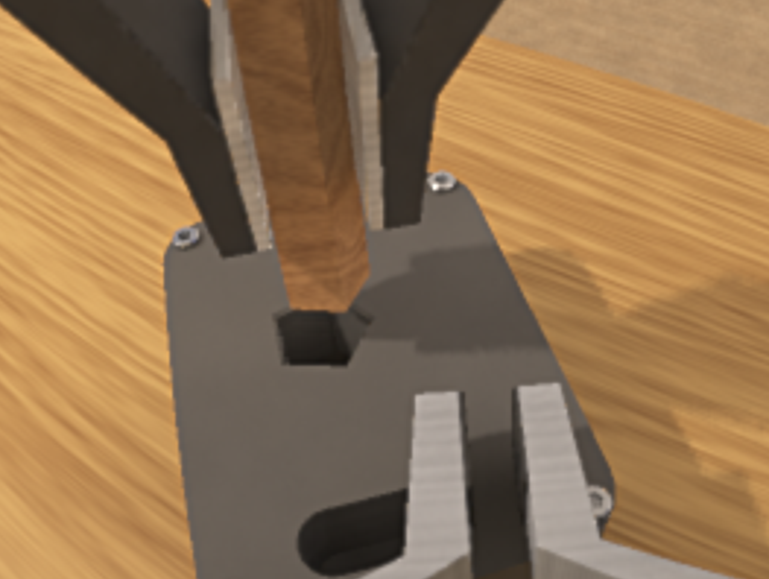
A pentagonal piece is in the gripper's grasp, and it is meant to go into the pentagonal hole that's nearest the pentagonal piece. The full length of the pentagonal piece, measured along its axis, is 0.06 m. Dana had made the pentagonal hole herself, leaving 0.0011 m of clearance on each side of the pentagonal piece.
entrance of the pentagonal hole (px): (320, 329)
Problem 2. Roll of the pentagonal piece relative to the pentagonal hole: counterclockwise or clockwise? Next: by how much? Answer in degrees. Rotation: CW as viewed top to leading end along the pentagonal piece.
clockwise, 3.4 degrees
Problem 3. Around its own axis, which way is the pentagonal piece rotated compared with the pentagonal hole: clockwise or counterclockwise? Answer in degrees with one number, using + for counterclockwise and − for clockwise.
-3.4
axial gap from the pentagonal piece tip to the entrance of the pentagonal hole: 10.4 mm
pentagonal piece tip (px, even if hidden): (325, 285)
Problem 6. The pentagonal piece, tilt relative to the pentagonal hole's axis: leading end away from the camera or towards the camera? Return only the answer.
towards
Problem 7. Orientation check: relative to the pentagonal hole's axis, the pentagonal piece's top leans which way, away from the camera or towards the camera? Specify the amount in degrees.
away, 3.0 degrees
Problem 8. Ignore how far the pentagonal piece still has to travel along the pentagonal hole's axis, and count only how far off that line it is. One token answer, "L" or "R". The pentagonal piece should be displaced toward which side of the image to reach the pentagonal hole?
L
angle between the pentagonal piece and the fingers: 13.3 degrees
